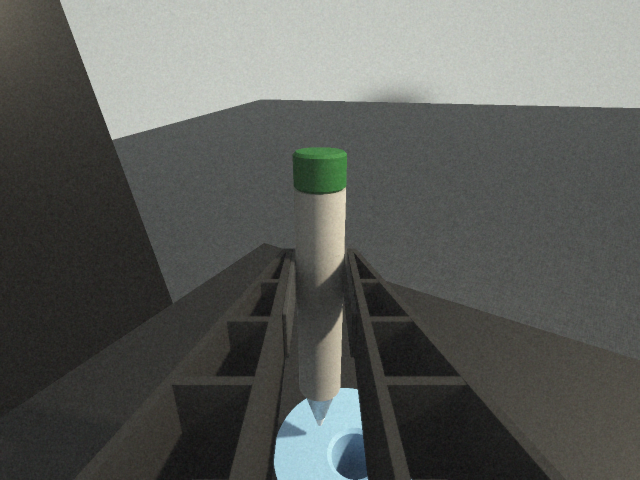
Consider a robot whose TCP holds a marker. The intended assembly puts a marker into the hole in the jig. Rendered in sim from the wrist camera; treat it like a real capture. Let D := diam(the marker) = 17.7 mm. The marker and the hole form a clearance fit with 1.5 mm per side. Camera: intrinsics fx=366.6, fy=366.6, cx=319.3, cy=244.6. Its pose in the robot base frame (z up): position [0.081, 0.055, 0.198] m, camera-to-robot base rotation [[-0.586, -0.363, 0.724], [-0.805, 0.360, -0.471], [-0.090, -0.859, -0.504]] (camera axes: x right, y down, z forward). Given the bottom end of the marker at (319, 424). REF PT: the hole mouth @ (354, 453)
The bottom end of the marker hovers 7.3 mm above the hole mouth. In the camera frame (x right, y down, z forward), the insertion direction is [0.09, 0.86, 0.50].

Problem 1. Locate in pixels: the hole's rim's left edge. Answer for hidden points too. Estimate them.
(331, 455)
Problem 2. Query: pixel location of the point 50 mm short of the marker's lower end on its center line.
(319, 334)
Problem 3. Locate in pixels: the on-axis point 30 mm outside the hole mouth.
(351, 410)
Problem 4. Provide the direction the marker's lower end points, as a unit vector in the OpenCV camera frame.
[0.00, 0.92, 0.40]
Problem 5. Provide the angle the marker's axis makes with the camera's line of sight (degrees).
40°
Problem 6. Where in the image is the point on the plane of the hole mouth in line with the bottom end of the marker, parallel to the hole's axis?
(321, 434)
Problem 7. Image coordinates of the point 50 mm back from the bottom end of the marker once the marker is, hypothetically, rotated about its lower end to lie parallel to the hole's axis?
(308, 345)
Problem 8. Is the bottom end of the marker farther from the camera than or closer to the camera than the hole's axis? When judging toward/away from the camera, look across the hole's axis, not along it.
Farther
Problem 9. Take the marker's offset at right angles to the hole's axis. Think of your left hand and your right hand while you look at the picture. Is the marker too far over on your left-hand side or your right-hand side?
It's too far over on the left-hand side.
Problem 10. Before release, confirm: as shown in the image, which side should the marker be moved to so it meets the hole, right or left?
Right
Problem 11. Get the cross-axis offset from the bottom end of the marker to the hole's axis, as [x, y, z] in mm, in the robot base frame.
[-16.4, -6.2, 0.0]
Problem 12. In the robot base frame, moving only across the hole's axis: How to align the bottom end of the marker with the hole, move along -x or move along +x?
-x
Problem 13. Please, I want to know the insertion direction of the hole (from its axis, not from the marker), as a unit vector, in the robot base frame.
[0.00, 0.00, -1.00]
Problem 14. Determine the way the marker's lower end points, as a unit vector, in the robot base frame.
[-0.05, 0.14, -0.99]
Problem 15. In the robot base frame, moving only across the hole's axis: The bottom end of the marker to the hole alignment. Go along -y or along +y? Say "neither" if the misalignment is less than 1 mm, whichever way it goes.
-y
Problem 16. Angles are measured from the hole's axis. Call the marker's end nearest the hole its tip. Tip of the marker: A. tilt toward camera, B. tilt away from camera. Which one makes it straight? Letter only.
B
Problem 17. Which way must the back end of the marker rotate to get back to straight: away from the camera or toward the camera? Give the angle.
Toward the camera, 7°
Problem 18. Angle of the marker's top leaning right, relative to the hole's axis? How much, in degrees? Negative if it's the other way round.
+6
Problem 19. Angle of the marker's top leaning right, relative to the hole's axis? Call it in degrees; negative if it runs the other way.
+6
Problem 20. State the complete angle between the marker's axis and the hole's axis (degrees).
9°
